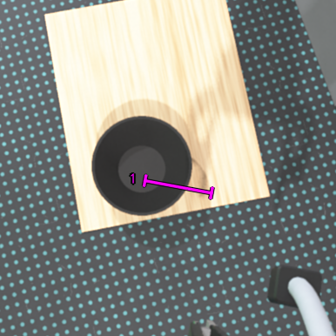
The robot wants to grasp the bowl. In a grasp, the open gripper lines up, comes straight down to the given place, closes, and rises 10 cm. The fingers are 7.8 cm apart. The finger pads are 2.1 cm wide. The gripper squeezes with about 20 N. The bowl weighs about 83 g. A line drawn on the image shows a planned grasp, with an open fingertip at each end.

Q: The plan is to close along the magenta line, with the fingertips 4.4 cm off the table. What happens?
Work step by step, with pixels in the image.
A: Open fingertips: (145, 180) and (211, 193)
Way in: clear.
Between the pads: nothing. They close 0.6 cm short of it.
Answer: The fingers miss it, and close on air.
